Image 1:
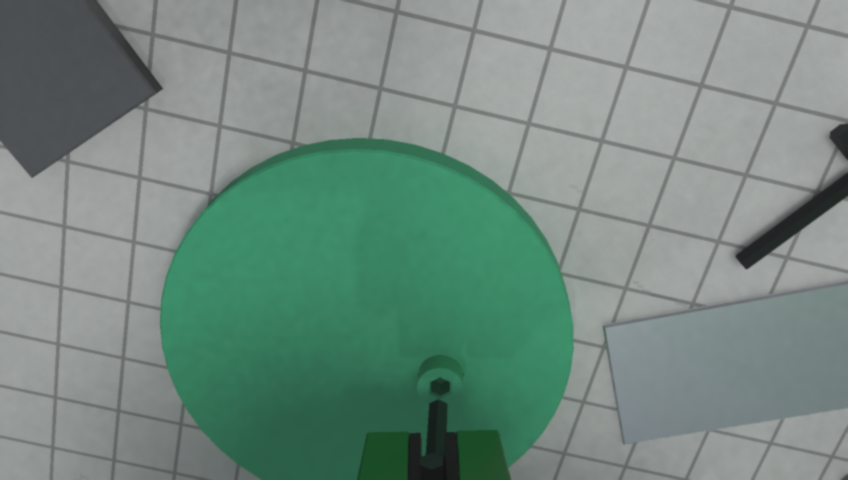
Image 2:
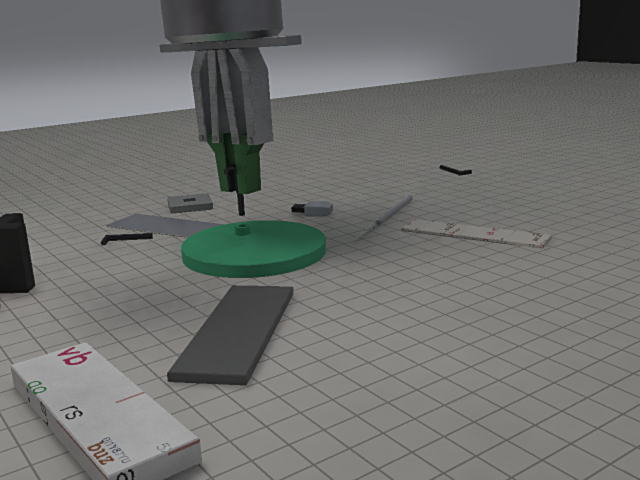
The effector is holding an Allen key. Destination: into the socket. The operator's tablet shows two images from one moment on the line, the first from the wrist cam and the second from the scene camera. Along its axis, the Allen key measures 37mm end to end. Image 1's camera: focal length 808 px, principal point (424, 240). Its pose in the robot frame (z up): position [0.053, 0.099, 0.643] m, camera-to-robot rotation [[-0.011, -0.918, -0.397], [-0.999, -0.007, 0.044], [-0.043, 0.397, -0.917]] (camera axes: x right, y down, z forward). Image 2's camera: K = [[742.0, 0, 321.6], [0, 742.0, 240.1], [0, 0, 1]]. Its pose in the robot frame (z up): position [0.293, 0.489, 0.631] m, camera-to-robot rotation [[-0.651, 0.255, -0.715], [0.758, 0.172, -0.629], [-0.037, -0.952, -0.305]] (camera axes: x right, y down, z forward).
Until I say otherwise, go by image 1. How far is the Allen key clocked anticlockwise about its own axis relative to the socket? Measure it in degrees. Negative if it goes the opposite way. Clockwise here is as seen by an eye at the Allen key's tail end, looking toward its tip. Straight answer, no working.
0
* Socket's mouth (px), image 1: (440, 387)
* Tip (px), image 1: (438, 407)
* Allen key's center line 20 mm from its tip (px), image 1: (435, 462)
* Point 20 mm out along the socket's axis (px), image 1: (437, 439)
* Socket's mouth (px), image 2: (242, 225)
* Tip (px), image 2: (241, 215)
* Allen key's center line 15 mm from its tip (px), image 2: (240, 195)
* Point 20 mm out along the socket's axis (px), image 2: (240, 199)
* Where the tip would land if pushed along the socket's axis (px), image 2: (242, 225)
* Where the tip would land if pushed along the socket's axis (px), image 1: (439, 387)
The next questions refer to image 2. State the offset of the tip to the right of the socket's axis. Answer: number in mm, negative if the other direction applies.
0.1
